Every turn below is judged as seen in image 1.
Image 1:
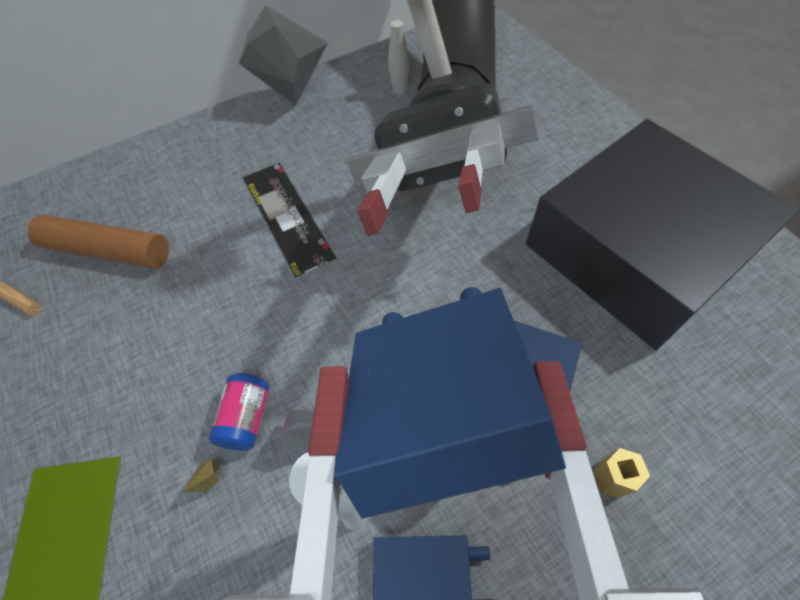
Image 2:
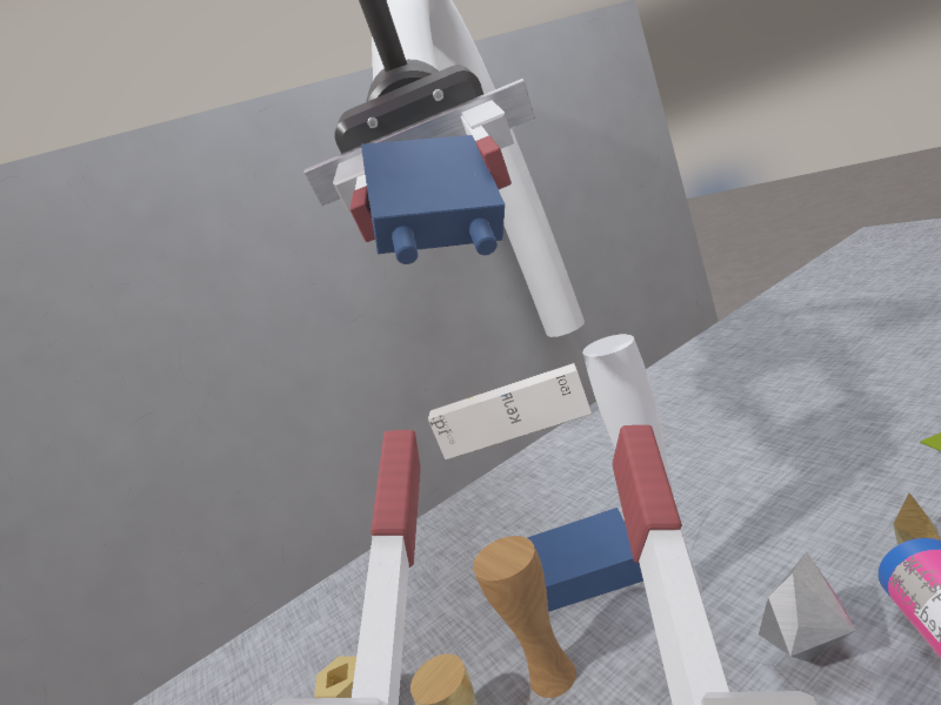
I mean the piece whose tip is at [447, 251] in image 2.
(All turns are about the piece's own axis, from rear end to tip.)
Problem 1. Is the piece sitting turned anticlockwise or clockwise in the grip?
anticlockwise

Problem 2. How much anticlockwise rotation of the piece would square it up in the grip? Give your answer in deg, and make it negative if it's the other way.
-18

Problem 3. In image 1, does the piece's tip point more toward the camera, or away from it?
away
